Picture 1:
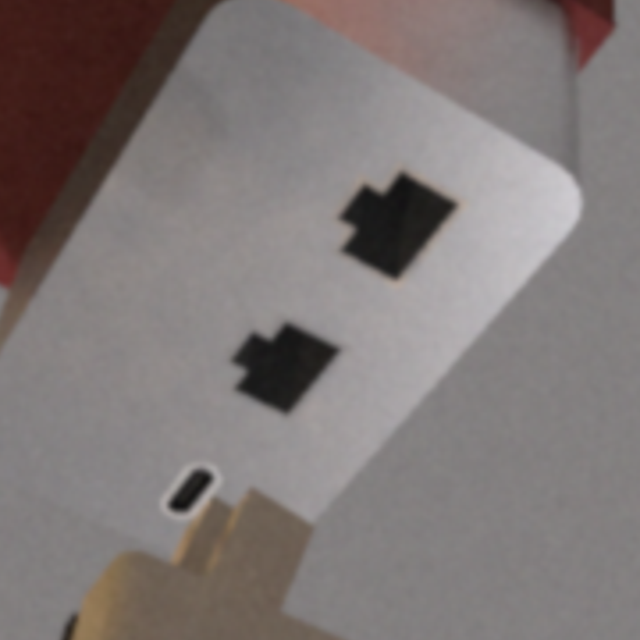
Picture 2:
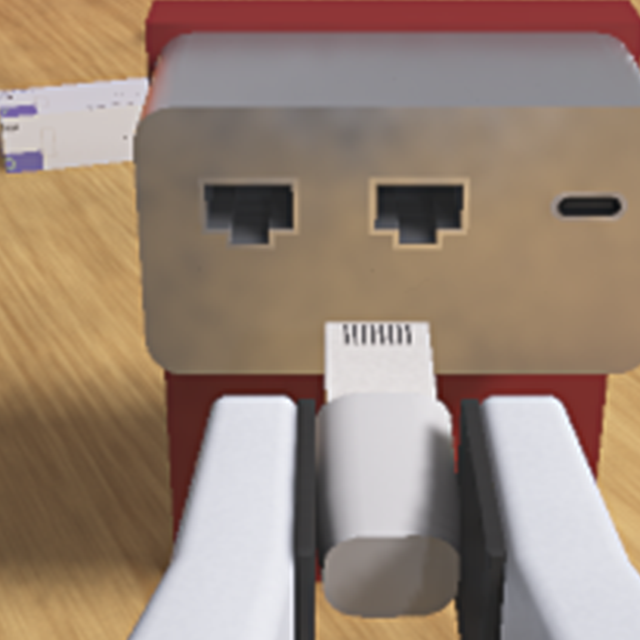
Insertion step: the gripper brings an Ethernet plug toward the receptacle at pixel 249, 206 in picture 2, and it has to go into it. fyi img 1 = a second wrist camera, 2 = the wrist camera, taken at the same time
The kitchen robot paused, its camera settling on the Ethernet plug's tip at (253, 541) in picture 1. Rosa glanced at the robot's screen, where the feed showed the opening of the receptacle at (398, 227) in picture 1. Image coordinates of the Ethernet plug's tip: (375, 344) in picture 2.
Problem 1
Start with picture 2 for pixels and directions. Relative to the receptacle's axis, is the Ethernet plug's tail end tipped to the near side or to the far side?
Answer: Far side
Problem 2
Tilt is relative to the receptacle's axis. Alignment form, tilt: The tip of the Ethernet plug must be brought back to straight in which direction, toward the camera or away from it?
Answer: The tip must be brought back 10° away from the camera.
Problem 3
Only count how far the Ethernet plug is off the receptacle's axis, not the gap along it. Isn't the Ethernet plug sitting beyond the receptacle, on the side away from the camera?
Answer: Yes
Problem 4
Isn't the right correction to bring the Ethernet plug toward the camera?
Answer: Yes
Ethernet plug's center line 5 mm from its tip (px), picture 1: (236, 578)
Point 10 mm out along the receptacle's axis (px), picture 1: (391, 289)
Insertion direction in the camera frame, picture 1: [0.01, -0.68, 0.73]
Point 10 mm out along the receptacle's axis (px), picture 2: (245, 238)
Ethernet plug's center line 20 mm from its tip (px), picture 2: (384, 468)
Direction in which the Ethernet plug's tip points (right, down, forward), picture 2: [-0.01, -0.60, 0.80]
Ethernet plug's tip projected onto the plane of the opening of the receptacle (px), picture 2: (367, 225)
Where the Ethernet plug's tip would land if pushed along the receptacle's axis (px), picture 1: (295, 316)
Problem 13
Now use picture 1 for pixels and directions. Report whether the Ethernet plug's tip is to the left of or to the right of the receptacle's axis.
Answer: Left
